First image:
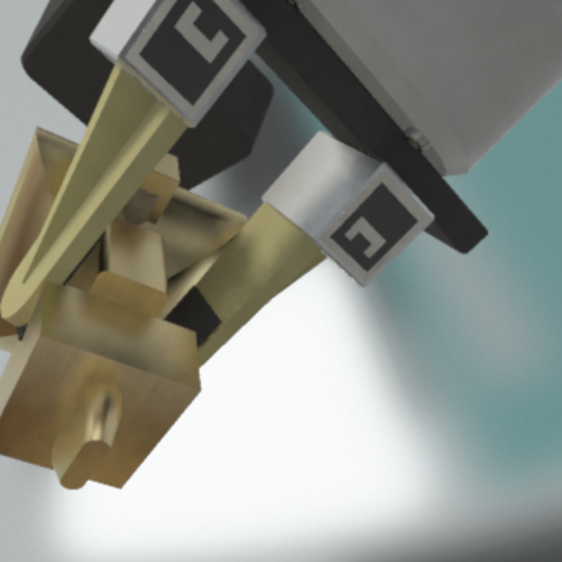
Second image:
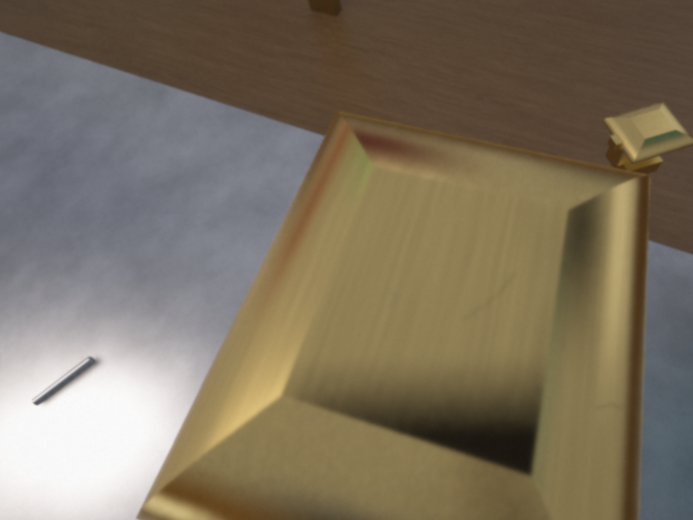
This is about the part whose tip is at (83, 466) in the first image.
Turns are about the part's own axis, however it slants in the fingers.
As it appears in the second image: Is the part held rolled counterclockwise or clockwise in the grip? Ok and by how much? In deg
16.4 deg clockwise

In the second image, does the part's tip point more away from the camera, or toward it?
Away
